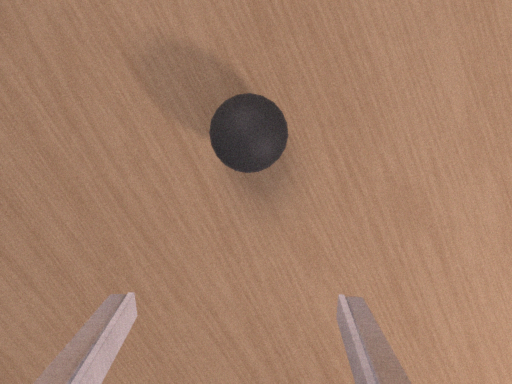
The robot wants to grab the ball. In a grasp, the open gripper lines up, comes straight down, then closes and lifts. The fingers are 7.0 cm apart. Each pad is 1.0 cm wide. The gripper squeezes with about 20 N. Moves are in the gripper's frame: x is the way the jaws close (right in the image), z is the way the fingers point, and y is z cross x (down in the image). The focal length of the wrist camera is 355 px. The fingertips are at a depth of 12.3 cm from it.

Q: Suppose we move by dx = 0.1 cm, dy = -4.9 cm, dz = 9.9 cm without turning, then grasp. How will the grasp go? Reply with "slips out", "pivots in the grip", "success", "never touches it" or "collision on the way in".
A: success

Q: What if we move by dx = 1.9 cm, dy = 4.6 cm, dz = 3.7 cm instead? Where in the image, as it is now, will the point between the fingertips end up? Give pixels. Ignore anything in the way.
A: (282, 339)
